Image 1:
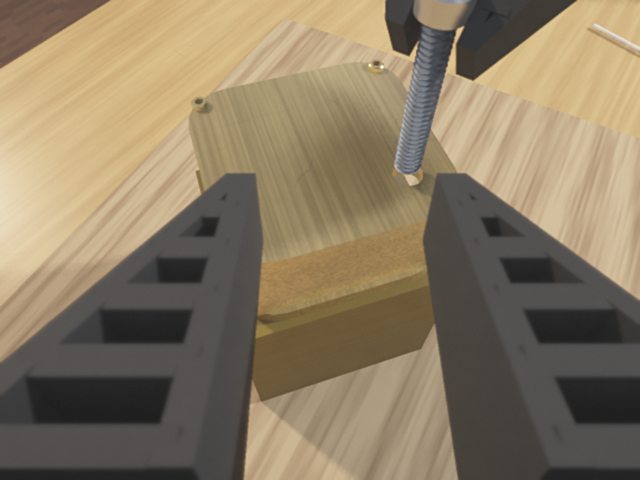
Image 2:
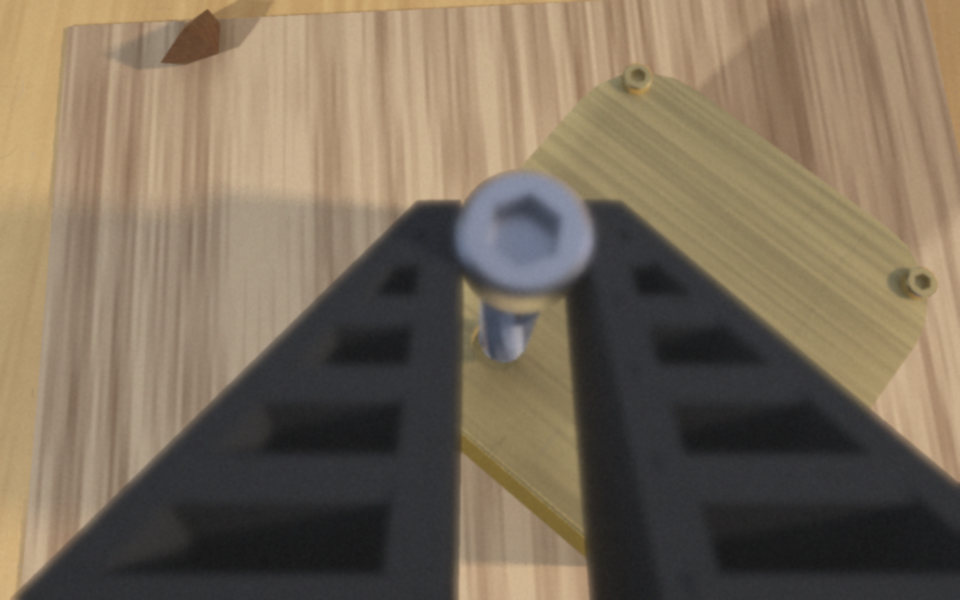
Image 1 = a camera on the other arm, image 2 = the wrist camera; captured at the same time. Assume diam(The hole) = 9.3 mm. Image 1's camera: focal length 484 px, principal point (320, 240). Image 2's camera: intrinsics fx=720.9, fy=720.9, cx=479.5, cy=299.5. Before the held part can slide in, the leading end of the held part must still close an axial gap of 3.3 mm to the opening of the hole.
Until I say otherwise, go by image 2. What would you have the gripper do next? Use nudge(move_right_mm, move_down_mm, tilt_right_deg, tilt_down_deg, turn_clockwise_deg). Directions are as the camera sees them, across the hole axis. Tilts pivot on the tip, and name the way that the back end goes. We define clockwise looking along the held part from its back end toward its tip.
nudge(-0.6, 0.2, 0, 0, 0)

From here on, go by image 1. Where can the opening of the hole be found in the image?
(407, 173)

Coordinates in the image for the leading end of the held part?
(407, 165)

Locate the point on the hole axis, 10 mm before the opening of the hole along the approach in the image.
(413, 150)

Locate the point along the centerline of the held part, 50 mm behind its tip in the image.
(443, 7)

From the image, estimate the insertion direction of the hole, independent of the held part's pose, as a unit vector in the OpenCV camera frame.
[0.00, 0.54, 0.84]

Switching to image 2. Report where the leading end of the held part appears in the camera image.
(503, 338)

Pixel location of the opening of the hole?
(498, 343)

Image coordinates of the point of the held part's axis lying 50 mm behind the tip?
(521, 247)

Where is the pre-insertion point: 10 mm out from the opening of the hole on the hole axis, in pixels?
(500, 332)

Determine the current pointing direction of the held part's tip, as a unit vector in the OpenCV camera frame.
[0.00, 0.23, 0.97]

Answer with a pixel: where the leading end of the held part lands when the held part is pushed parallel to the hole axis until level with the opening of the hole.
(502, 342)

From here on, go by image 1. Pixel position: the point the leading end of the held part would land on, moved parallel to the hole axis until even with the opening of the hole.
(405, 173)

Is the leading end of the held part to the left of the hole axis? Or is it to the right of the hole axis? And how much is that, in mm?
left, 0.7 mm

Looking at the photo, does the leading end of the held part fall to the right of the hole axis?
no
